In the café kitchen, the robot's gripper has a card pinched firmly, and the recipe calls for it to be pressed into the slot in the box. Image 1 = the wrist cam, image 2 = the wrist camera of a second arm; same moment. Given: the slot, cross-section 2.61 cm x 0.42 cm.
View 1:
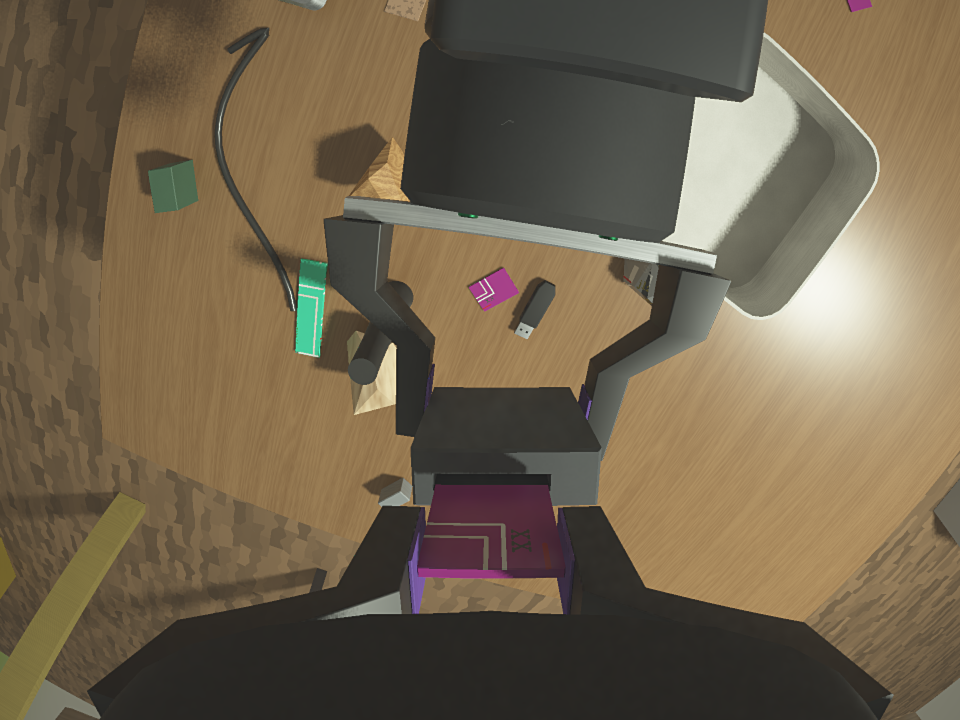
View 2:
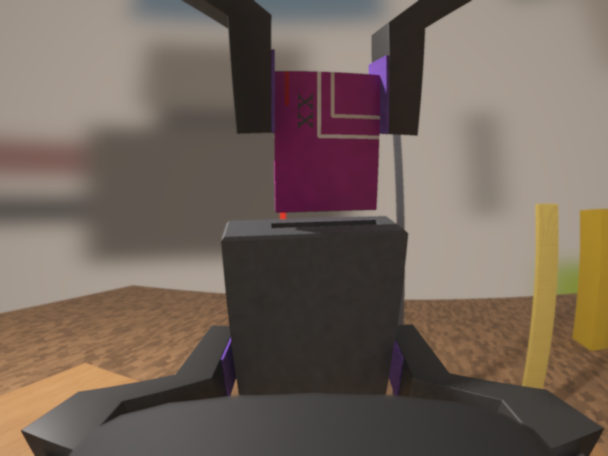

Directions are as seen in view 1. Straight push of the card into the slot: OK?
Yes. It's lined up and straight, so push it straight in.
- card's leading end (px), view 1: (491, 489)
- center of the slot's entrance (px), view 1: (491, 482)
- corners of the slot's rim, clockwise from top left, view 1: (432, 473), (551, 473), (550, 490), (432, 490)
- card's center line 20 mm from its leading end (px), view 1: (491, 536)
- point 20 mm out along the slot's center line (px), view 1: (491, 527)
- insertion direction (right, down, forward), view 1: [0.02, -0.21, 0.98]
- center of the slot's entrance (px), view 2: (326, 223)
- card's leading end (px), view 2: (326, 210)
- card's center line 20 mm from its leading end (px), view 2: (327, 124)
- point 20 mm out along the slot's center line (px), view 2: (327, 138)
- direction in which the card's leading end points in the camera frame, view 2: [0.00, 0.96, 0.29]
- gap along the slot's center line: 3 mm
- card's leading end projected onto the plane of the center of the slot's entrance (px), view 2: (326, 223)
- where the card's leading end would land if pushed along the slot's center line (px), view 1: (491, 482)
